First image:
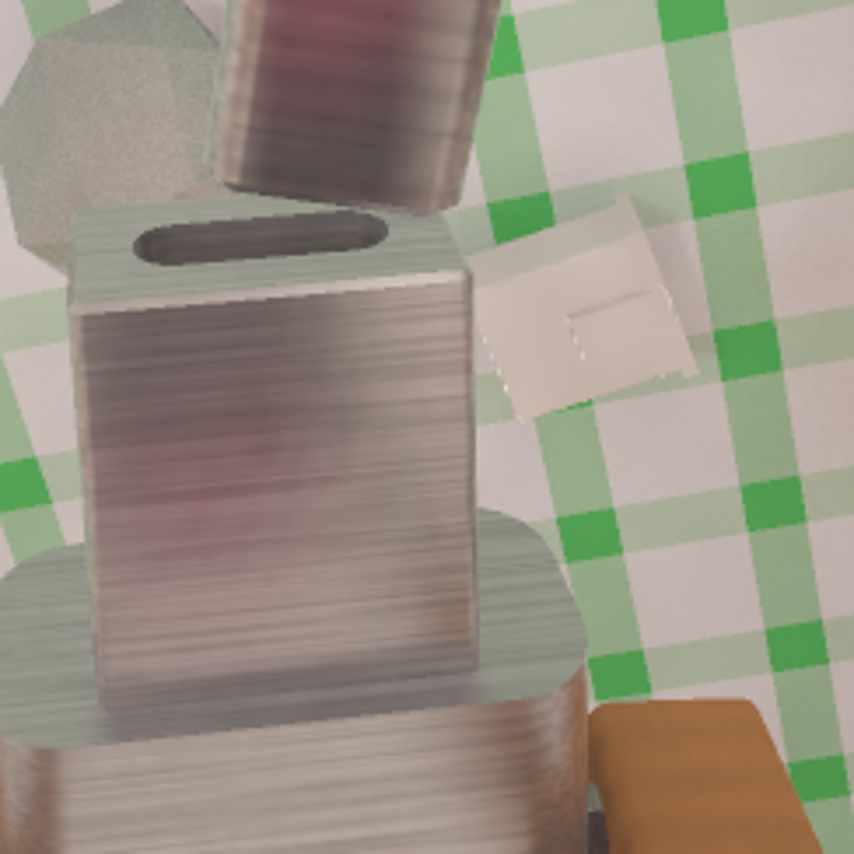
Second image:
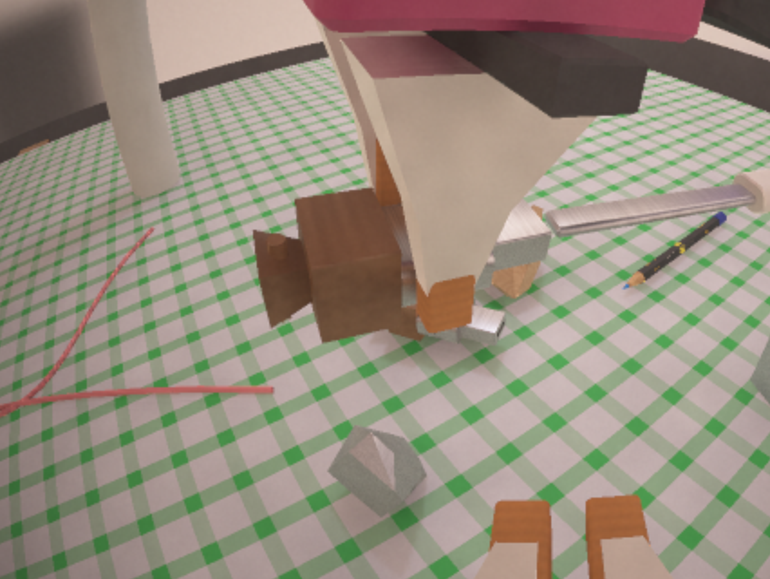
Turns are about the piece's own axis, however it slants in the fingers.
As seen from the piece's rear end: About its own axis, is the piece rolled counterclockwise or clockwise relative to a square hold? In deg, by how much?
5 degrees clockwise
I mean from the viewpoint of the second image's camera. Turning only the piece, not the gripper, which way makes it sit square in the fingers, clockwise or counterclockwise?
counterclockwise
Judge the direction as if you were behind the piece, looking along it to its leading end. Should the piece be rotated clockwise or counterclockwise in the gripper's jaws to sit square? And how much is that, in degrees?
5 degrees counterclockwise
